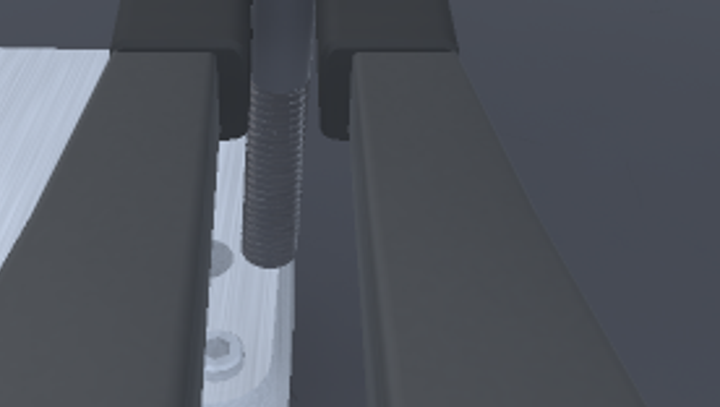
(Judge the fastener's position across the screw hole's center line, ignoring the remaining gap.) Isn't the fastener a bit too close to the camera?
Yes
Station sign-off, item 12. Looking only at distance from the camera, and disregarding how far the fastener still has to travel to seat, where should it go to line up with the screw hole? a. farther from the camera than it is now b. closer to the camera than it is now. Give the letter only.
a
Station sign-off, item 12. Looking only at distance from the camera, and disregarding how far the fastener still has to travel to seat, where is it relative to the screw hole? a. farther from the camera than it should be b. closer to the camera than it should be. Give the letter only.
b
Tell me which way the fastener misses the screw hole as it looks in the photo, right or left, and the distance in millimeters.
Right, 7 millimeters
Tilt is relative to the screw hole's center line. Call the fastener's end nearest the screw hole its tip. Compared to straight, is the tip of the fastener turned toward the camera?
No
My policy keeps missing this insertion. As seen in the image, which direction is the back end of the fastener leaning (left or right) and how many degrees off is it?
Right, 3 degrees
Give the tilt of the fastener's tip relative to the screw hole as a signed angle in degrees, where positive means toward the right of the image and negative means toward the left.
-3°
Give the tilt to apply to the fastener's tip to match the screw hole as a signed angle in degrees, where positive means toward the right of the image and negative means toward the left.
+3°
